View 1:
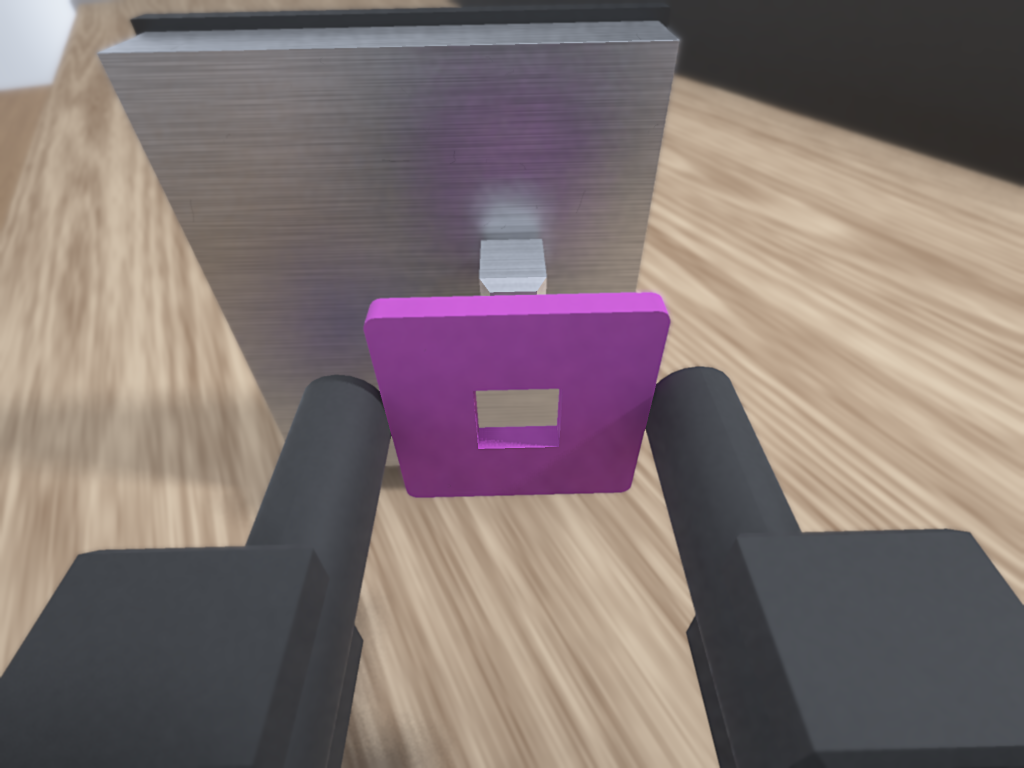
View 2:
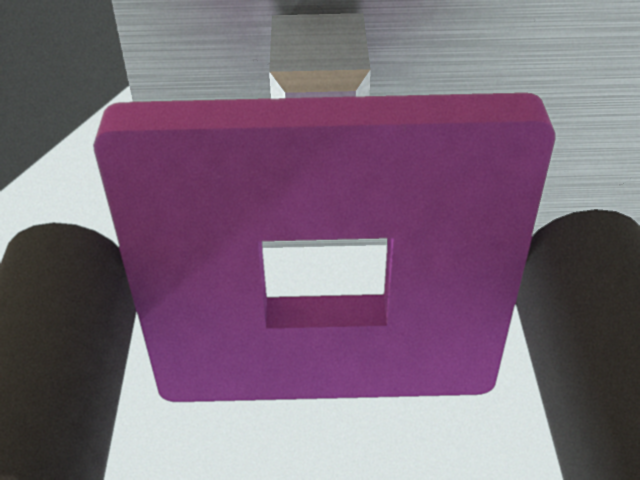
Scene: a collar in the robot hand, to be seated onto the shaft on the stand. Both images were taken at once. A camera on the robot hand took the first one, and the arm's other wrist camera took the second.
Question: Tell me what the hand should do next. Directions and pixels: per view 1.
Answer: It's lined up and straight, so push it straight on.
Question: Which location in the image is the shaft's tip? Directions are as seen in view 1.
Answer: x=513, y=311
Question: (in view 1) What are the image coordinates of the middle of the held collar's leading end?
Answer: x=517, y=399
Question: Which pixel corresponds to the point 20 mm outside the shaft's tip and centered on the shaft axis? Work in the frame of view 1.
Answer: x=516, y=387
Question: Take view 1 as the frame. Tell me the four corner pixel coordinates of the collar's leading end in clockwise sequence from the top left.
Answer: x=367, y=297, x=665, y=290, x=625, y=471, x=411, y=477
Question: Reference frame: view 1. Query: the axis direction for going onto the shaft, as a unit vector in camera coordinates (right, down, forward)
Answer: [-0.02, -0.69, 0.72]
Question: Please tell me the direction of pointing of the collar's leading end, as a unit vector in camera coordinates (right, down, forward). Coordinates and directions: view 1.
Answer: [-0.02, -0.69, 0.72]
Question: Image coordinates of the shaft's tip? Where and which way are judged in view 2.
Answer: x=320, y=121
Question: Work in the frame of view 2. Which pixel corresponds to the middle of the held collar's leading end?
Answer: x=324, y=253
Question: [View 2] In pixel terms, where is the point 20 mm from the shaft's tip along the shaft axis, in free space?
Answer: x=325, y=234
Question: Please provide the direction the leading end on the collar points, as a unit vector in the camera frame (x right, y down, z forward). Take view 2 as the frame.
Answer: [-0.02, -0.69, 0.72]
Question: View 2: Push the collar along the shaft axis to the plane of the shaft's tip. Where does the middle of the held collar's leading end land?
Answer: x=319, y=122
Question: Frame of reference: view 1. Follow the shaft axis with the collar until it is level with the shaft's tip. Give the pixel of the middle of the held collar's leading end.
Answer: x=514, y=310
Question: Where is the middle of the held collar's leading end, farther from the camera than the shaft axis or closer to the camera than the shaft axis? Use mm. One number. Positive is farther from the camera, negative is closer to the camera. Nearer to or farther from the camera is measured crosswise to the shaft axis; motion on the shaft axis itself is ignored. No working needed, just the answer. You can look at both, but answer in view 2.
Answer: 0.1
